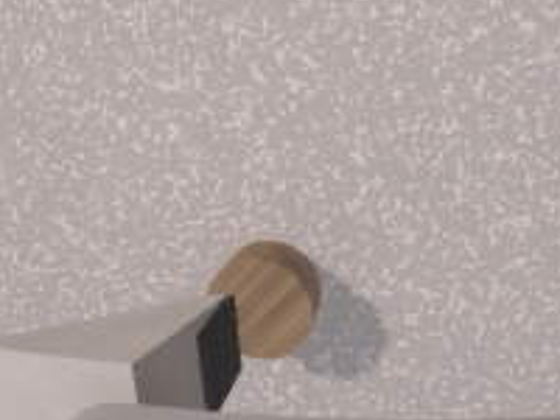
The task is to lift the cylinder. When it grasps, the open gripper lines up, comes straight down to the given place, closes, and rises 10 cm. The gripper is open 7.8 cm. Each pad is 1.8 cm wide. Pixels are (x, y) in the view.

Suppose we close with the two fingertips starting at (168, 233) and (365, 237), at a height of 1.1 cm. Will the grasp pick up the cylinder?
No
